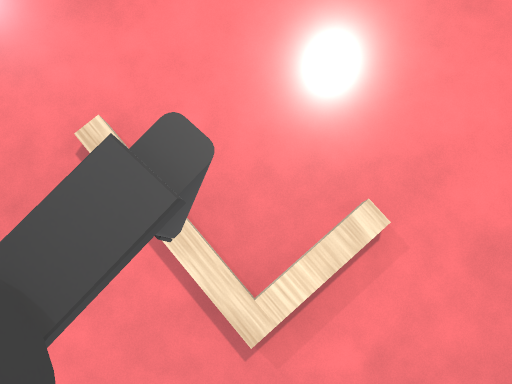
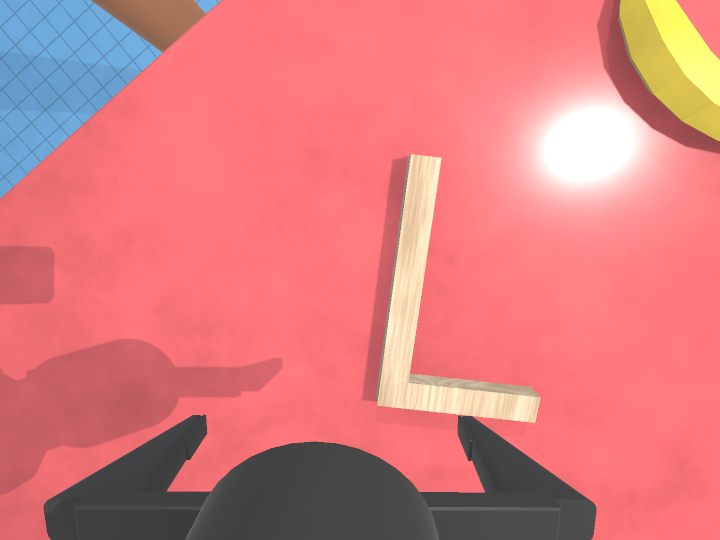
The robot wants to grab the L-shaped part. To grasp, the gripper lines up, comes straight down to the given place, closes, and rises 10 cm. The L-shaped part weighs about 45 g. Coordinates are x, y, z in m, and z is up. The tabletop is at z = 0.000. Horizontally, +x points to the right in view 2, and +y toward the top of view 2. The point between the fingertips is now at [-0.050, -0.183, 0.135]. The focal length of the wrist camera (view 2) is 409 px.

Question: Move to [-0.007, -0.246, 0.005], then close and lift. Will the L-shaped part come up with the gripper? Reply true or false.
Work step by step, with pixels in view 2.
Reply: Open fingertips: [340, 406] and [470, 406]
Their height above the table: 0.005 m
Way in: a finger hits the L-shaped part at [476, 408].
Answer: false

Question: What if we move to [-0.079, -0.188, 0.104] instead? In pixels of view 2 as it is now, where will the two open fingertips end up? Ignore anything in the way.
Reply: [167, 396] and [375, 397]

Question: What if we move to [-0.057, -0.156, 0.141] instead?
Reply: [173, 362] and [443, 362]

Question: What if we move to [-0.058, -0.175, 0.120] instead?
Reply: [197, 385] and [428, 386]

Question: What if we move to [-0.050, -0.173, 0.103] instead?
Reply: [232, 364] and [441, 365]
